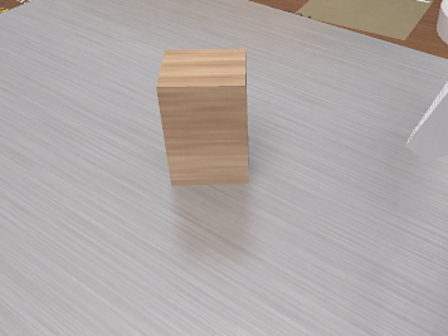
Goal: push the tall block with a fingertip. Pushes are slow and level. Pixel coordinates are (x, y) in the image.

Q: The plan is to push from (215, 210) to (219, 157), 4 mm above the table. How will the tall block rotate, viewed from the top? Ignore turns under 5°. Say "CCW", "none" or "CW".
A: CCW
